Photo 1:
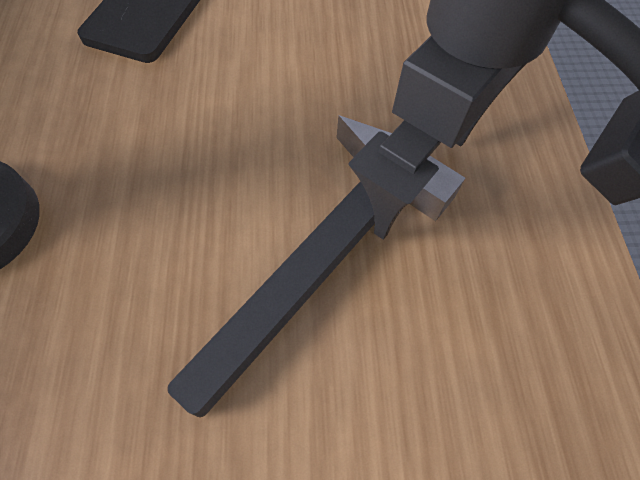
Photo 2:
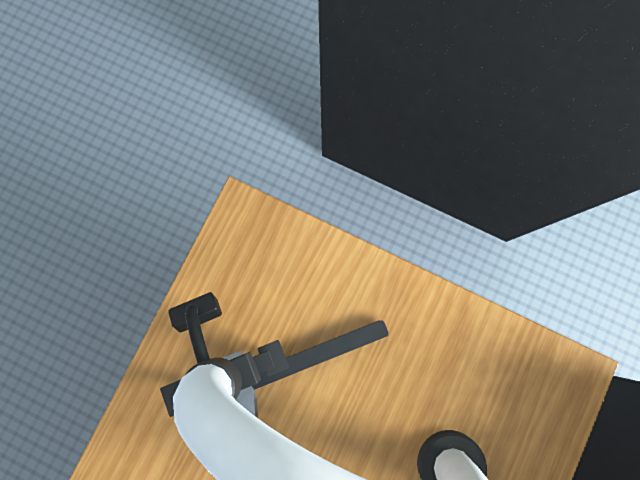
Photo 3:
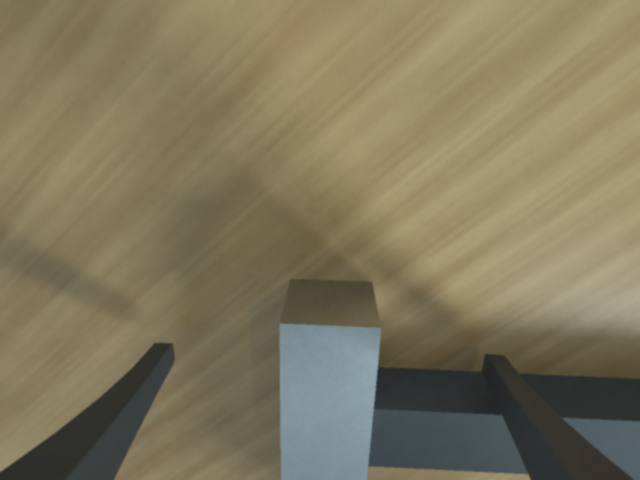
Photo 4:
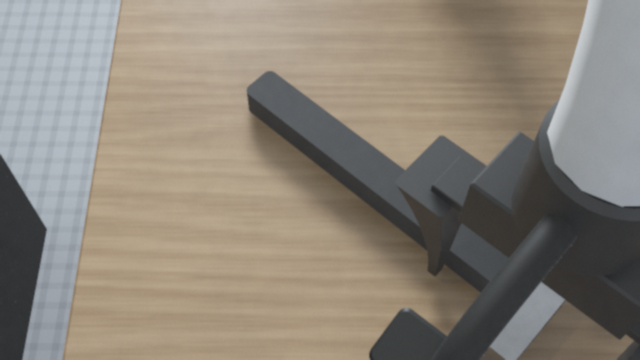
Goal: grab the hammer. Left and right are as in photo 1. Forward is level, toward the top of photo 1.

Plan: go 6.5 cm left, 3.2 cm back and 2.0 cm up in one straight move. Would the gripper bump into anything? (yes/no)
yes
